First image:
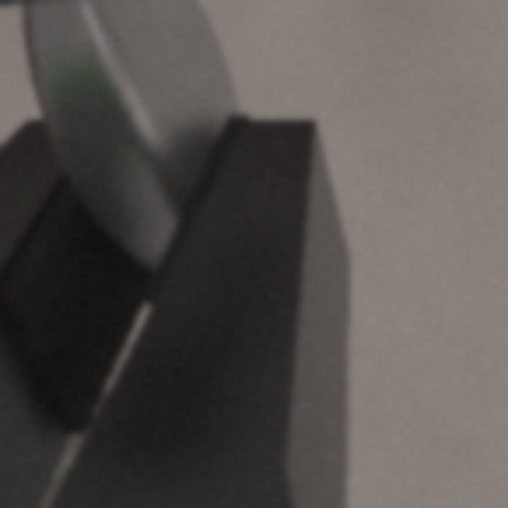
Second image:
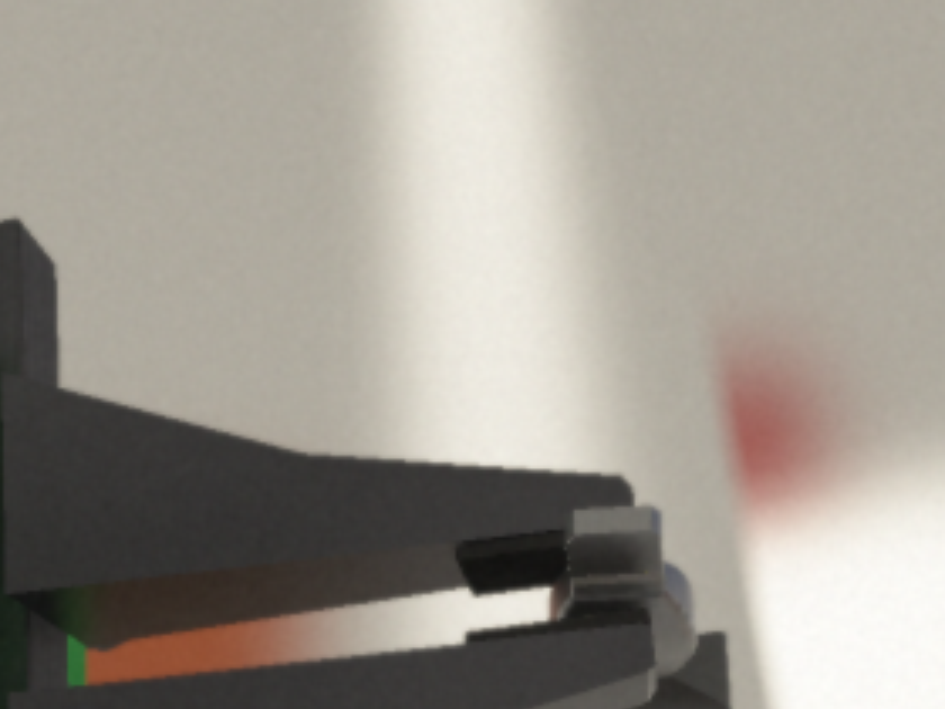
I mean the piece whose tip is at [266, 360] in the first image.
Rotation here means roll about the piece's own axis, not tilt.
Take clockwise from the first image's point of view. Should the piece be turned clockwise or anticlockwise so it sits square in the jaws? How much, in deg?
clockwise, 5°
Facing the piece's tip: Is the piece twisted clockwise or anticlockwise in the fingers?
clockwise
